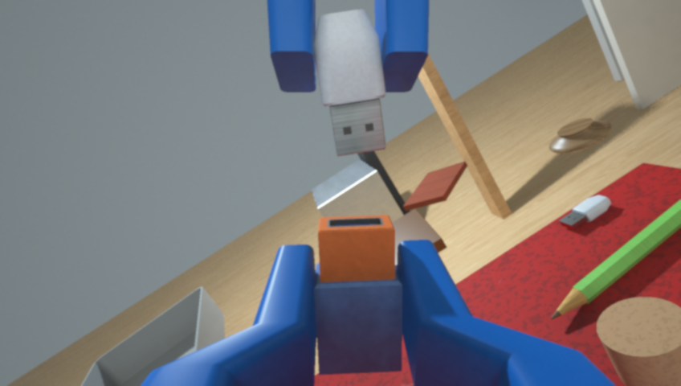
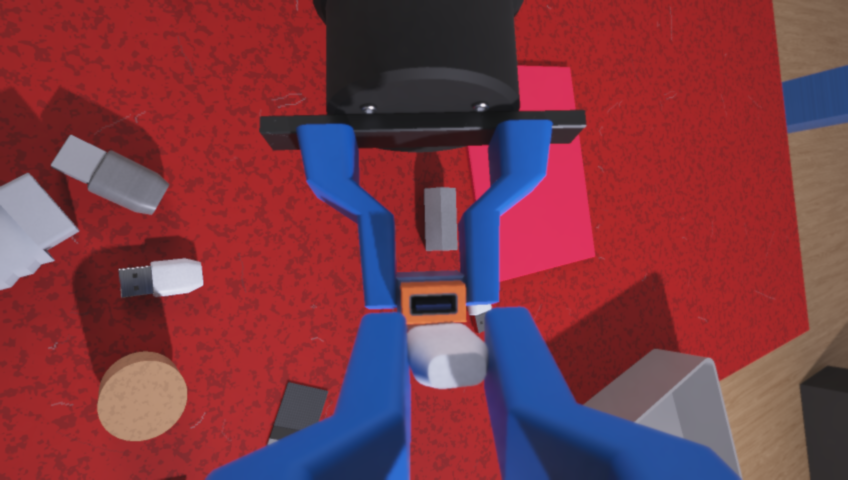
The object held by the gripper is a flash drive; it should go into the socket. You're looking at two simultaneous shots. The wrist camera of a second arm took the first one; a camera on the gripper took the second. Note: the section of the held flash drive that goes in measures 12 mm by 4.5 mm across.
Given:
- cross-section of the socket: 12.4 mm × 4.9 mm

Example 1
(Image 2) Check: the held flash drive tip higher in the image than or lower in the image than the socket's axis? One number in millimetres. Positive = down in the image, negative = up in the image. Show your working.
Tip at (429, 331), socket at (433, 304)
Gap along the axis ≈ 16.5 mm
Pushed straight in, it lands at (426, 320)
Its miss has a component of 16.3 px down in the image
Scale that way ≈ 3.63 px/mm
Offset = 16.3 / 3.63 = 4.5 mm
Final answer: 4.5
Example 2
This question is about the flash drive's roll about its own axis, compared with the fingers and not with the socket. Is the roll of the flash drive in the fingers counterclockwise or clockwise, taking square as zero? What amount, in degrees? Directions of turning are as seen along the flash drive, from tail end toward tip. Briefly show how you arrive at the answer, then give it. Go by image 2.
Across its tip, its midline runs from (404, 333) to (453, 329)
Square in the fingers, that would run from (404, 333) to (453, 329)
So it's rolled about 0°
Final answer: 0 degrees
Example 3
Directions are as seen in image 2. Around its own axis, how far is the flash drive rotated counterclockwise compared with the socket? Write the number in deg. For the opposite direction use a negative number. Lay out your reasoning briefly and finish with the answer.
Across its tip, its midline runs from (404, 333) to (453, 329)
Matched to the socket, that would run from (404, 333) to (453, 330)
So it's rolled about 1° counterclockwise
Final answer: 1
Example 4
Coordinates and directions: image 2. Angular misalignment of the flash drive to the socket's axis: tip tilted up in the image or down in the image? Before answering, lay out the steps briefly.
Tip at (429, 331)
30 mm back along its center line: (455, 367)
If it were straight, that would be at (437, 362)
The difference has a component of 6.3 px down in the image
At about 5.42 px/mm, that's 6.3 / 5.42 = 1.2 mm
Its tail end leans asin(1.2 / 30) = 2° that way, so its tip points up in the image
Final answer: up
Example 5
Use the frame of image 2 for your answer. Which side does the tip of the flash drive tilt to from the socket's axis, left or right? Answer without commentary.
left
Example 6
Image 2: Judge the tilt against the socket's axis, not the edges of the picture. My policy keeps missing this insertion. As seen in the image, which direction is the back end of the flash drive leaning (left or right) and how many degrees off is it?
Right, 7 degrees
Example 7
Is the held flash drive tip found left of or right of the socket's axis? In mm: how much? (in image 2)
1.9 mm left
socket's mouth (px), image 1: (355, 222)
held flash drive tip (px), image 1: (361, 151)
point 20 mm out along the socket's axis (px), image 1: (352, 140)
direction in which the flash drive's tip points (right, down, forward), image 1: [0.15, 0.97, 0.21]
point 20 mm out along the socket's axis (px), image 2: (438, 315)
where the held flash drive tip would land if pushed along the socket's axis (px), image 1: (362, 216)
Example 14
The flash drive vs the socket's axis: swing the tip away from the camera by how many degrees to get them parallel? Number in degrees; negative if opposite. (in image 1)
2
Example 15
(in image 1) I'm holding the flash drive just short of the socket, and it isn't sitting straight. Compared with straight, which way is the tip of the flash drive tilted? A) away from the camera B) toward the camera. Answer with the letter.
B
